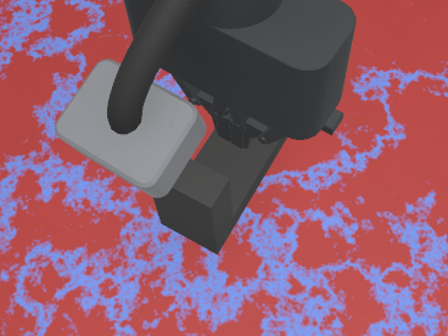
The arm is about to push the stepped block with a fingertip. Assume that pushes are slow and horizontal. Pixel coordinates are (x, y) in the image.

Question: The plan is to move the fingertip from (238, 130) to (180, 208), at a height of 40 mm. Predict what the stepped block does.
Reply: It slides along with almost no turn.
